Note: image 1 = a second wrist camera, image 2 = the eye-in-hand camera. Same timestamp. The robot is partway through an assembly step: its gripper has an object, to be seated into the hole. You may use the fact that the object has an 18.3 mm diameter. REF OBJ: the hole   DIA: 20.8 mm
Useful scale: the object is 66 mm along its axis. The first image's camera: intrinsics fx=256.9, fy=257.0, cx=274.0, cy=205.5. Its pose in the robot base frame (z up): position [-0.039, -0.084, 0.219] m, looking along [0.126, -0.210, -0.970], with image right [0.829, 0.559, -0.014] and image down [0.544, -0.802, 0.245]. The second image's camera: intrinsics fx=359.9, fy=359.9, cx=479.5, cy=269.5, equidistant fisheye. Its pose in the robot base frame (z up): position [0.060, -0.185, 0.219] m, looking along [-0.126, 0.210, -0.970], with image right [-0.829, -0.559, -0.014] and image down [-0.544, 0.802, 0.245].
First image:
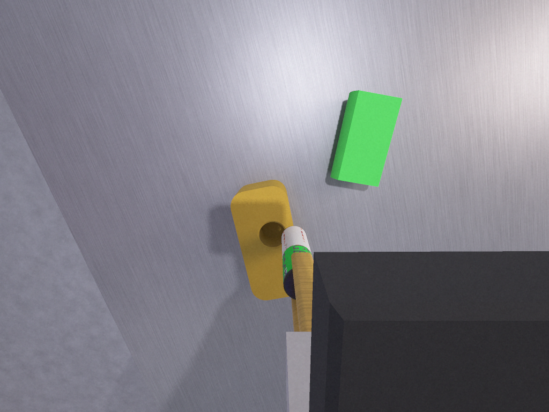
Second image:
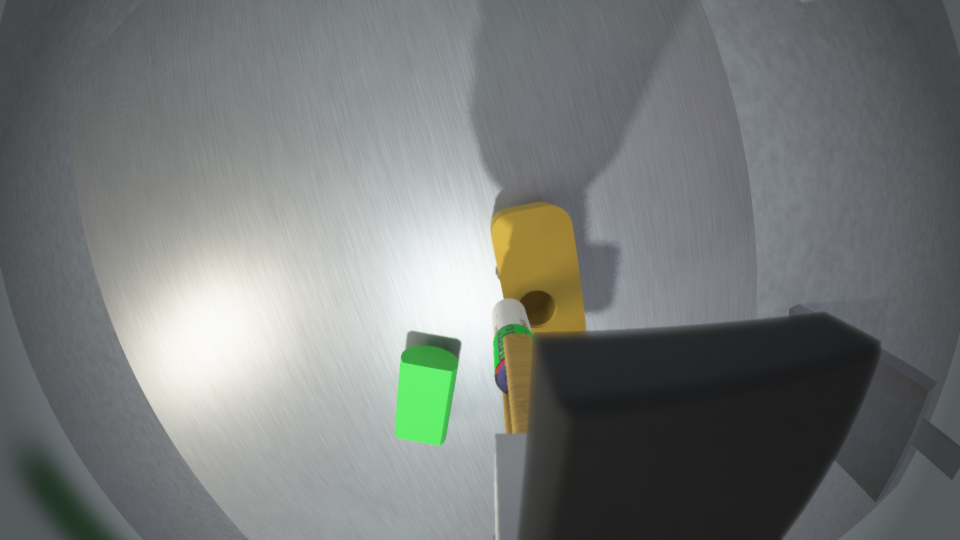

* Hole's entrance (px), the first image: [272, 235]
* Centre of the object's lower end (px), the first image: [293, 237]
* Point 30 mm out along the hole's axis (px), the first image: [271, 251]
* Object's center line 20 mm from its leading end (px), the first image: [295, 248]
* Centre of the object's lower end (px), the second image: [508, 314]
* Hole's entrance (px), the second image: [537, 309]
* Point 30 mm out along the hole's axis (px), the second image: [545, 330]
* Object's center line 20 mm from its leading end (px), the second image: [511, 329]
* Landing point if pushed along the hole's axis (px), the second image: [507, 310]
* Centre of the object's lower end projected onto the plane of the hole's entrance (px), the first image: [293, 234]
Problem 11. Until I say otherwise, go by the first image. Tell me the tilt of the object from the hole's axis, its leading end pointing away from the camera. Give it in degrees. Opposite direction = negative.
-0.1
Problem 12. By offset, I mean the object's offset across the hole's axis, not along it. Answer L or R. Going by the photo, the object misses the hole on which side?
R
